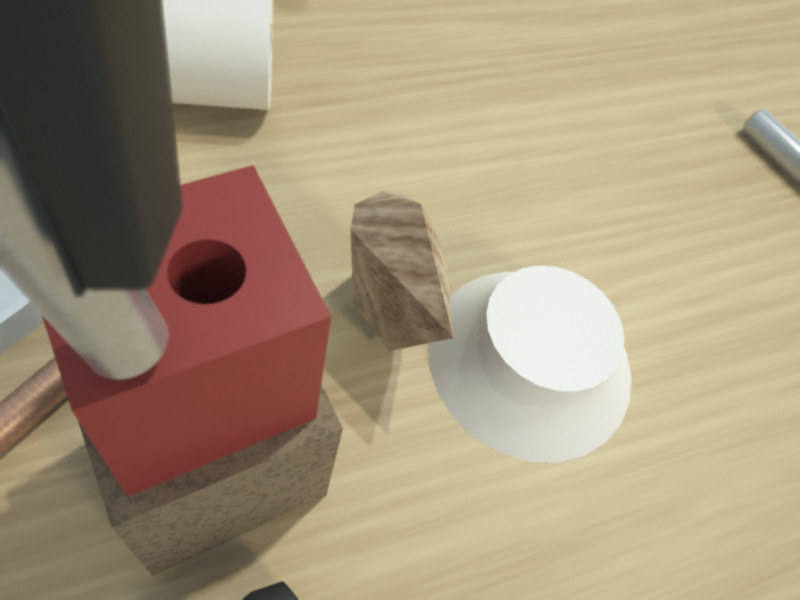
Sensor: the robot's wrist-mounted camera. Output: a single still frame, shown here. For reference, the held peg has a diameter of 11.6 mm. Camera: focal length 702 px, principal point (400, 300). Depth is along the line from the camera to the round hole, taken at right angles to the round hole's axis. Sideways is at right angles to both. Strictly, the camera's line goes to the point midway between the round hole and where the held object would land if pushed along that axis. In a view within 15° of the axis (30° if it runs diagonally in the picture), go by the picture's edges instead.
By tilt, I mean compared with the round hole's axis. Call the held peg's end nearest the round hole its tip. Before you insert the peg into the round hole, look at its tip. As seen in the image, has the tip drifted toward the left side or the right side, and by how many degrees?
The right side, 9 degrees

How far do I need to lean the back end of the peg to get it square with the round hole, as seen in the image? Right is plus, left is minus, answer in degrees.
9°

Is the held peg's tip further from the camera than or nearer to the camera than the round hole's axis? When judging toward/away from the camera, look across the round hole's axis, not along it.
Nearer

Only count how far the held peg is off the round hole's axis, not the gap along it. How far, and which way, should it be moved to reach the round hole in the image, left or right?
13 mm right

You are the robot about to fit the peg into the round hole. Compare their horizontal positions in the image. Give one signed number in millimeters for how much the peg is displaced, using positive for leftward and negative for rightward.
+13 mm
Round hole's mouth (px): (207, 271)
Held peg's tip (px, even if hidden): (129, 345)
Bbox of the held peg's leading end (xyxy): [97, 317, 161, 374]
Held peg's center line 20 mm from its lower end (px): (72, 269)
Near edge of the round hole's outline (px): (216, 303)
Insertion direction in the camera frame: [-0.16, 0.51, 0.85]
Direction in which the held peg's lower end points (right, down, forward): [0.00, 0.50, 0.87]
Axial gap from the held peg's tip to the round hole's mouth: 2 mm
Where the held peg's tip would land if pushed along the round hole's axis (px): (131, 350)
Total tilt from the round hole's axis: 9°
